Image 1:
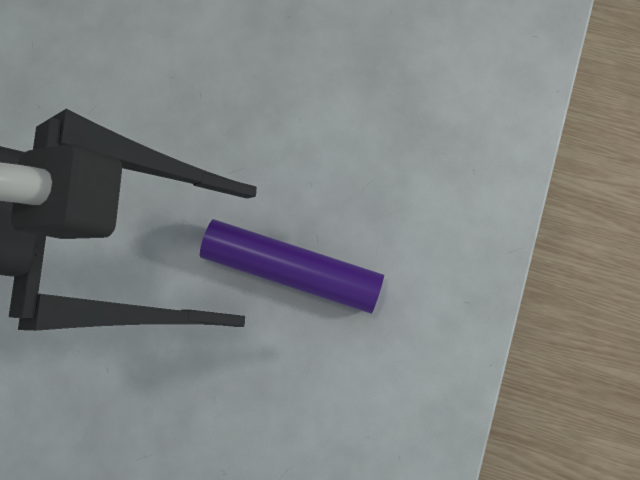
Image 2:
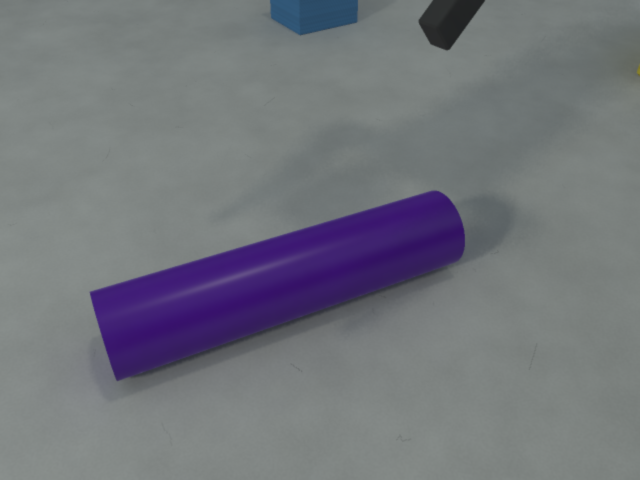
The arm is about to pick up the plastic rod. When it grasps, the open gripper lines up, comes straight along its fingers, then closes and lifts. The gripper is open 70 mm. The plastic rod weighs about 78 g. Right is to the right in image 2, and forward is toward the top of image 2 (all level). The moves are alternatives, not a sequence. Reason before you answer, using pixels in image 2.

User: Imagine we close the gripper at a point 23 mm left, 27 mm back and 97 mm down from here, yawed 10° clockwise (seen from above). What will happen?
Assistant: Open fingertips: (224, 251) and (311, 376)
Their height above the table: 5 mm
Way in: clear.
The fingers overlap it by 42 mm from their tips.
Width at the pads: 29 mm
Once gripped, the pads press on it about 5° from head-on.
Weight: about 78 g
Center of mass: (290, 275)
The pads can hold that.
Answer: It's held firmly, and lifts cleanly.

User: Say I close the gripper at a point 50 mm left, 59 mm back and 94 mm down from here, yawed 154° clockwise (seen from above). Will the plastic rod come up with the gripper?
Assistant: Open fingertips: (76, 339) and (266, 415)
Their height above the table: 8 mm
Way in: clear.
The fingers overlap it by 13 mm from their tips.
They meet a corner or a slope.
That's too steep for friction to hold.
Answer: No.
